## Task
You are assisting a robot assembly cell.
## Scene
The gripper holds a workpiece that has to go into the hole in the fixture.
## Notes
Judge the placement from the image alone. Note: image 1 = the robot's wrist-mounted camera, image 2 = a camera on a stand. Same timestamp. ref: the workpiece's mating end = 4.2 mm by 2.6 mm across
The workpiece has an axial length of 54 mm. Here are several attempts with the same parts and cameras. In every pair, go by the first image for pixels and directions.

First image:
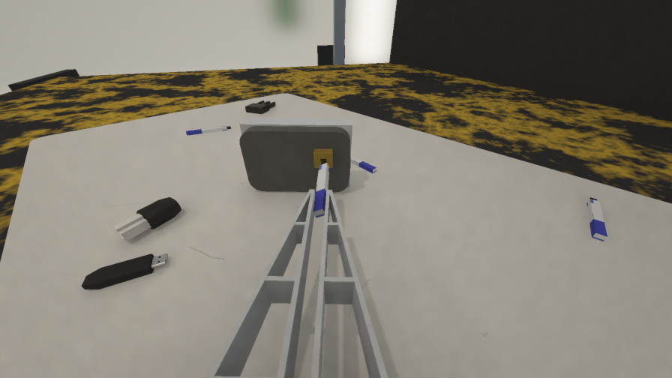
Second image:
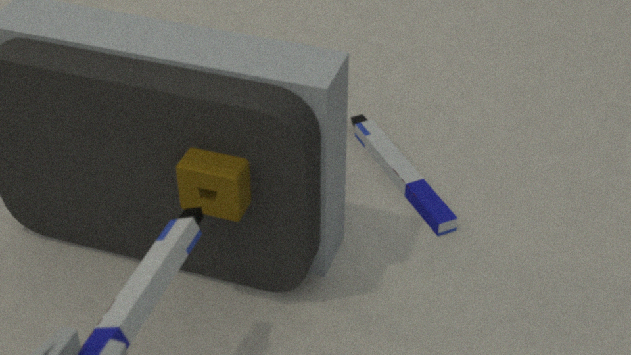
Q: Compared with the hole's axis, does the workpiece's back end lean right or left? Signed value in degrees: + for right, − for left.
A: 0
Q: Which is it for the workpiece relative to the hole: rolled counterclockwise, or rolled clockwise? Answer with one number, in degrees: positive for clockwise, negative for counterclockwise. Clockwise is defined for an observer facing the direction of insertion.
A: -23
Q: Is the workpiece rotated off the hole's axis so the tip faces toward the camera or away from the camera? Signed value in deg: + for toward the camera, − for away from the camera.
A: 0
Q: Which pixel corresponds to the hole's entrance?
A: (323, 160)
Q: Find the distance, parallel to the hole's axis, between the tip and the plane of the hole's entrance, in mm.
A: 8.7 mm

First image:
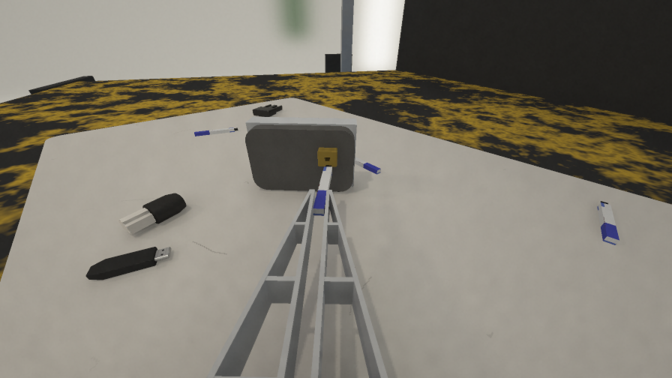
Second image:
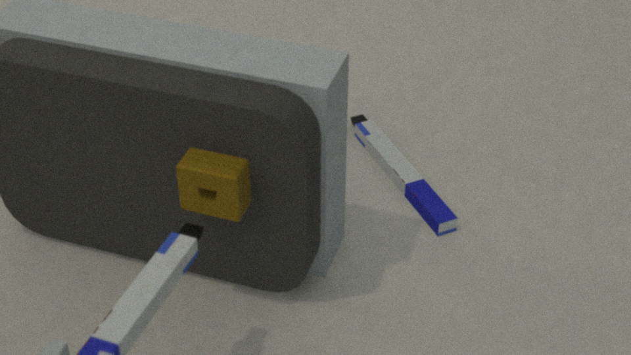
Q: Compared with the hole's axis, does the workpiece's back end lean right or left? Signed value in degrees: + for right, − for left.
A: -2
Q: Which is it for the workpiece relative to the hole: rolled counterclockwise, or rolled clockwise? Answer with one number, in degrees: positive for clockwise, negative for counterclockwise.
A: 0
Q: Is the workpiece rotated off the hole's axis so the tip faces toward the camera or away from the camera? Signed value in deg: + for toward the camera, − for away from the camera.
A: -2
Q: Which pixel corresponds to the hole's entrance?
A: (327, 159)
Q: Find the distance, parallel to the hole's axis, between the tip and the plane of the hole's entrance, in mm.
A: 10.1 mm

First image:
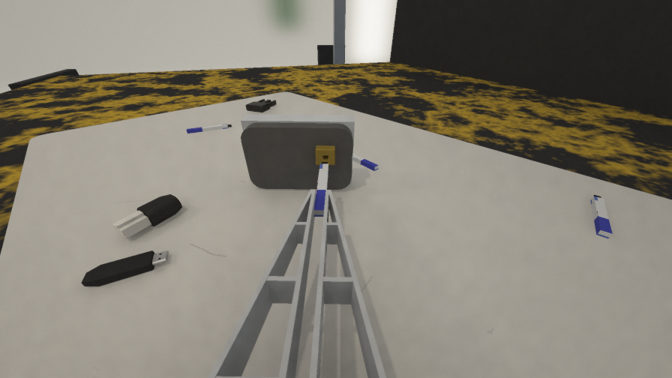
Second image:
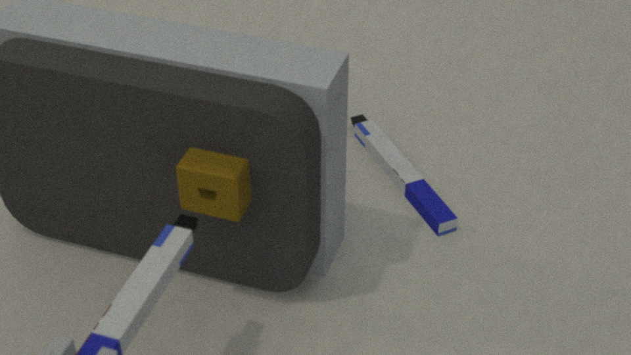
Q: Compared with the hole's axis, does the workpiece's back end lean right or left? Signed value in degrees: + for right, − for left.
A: 0
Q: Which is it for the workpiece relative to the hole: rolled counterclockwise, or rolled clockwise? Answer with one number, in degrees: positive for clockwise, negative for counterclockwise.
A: 0
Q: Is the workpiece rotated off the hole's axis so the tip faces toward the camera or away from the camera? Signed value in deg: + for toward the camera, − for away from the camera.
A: 0
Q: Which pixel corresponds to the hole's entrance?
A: (325, 157)
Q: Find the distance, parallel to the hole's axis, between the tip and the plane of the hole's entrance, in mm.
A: 8.8 mm

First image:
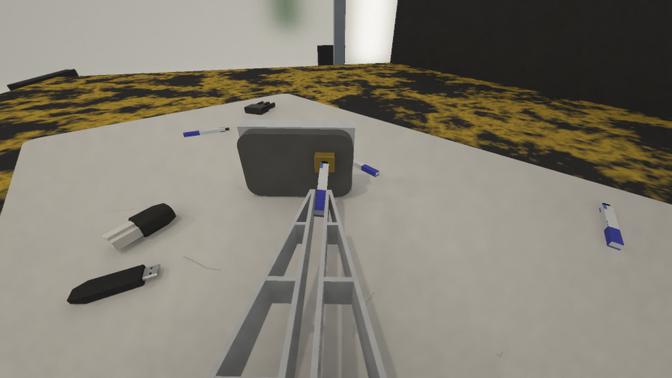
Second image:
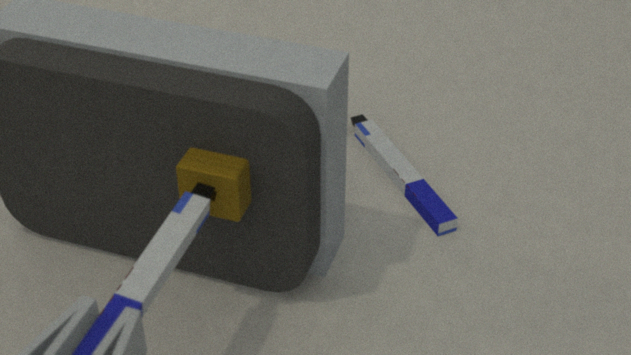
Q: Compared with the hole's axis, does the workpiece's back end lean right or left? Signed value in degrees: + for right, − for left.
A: 0
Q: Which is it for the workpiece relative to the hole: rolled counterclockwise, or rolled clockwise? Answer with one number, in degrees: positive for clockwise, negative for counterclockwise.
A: 7
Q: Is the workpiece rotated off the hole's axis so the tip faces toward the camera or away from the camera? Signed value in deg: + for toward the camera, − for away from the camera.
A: 1
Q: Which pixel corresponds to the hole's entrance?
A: (324, 164)
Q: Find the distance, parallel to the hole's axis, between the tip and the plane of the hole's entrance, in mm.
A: 0.2 mm

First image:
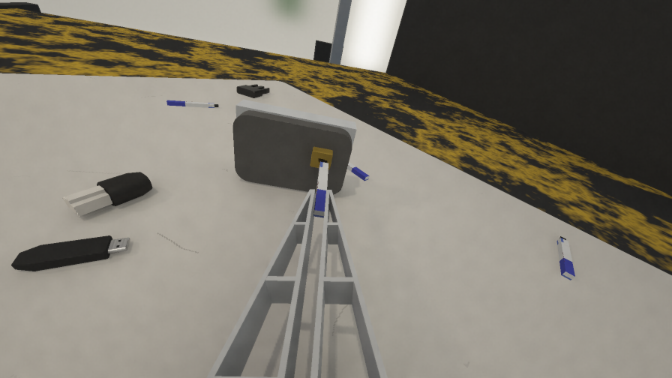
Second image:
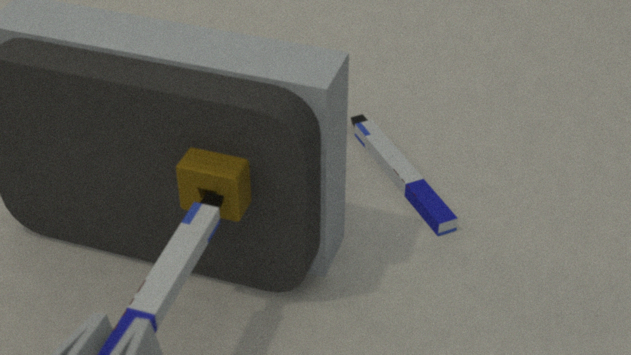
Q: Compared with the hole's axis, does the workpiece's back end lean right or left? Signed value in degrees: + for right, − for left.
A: 1
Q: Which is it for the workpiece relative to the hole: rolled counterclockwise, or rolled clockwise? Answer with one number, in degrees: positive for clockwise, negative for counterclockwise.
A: 1
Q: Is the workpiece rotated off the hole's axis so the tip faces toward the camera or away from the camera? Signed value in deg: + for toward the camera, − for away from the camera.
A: 2
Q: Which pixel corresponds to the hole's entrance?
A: (321, 160)
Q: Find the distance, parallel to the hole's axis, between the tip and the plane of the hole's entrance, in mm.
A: 0.2 mm
